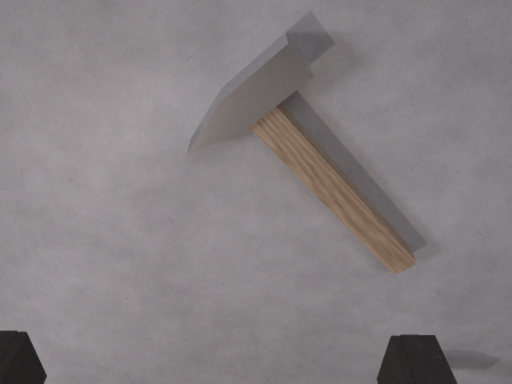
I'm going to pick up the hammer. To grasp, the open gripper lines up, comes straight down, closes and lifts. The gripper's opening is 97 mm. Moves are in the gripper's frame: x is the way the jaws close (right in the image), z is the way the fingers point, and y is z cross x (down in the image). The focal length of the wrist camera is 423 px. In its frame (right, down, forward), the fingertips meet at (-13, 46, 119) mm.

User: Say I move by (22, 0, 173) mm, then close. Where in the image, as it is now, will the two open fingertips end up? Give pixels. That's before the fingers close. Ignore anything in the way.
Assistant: (192, 104) and (349, 107)

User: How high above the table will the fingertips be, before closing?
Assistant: 11 mm

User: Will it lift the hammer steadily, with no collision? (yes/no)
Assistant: yes
